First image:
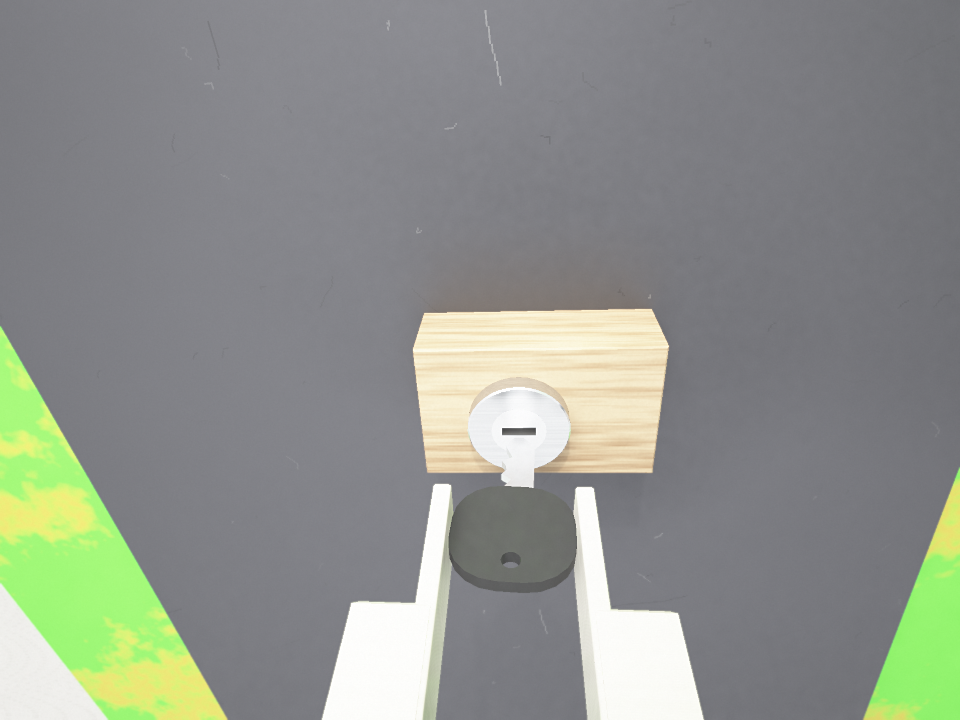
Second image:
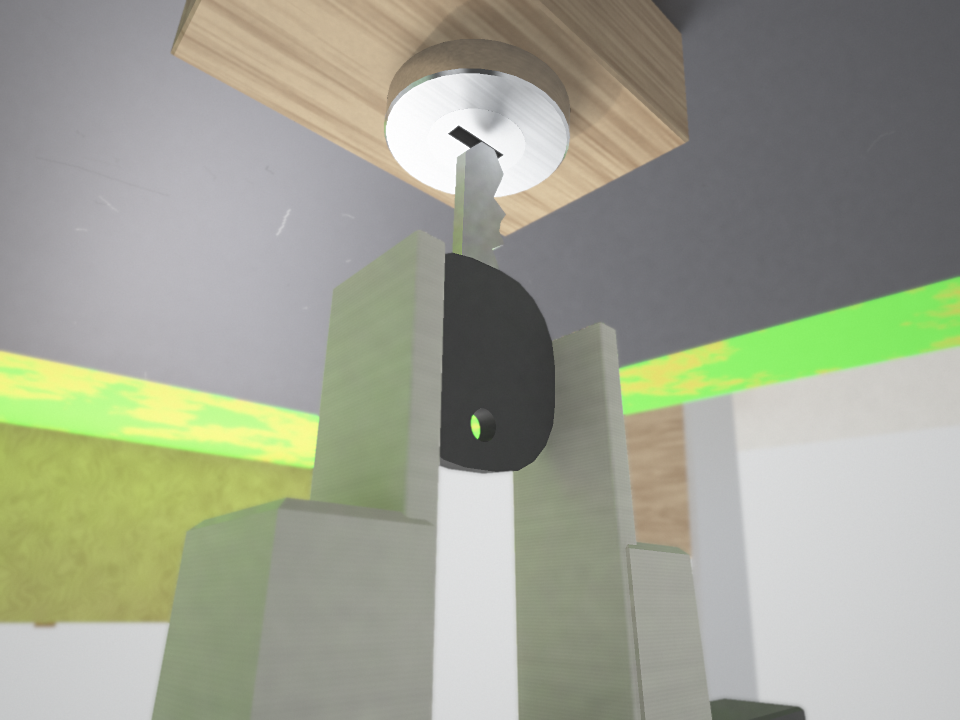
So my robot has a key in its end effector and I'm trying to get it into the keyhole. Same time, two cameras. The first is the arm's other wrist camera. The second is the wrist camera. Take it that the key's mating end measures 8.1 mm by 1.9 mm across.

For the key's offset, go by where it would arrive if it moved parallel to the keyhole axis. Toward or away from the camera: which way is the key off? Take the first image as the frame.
Away from the camera
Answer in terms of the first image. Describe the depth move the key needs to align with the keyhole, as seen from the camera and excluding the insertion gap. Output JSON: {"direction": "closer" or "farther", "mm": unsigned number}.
{"direction": "closer", "mm": 1.7}
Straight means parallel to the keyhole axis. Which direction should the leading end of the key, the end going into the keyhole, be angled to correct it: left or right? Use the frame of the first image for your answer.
left
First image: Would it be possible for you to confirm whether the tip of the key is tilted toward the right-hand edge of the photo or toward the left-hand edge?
It is tilted toward the right-hand edge.
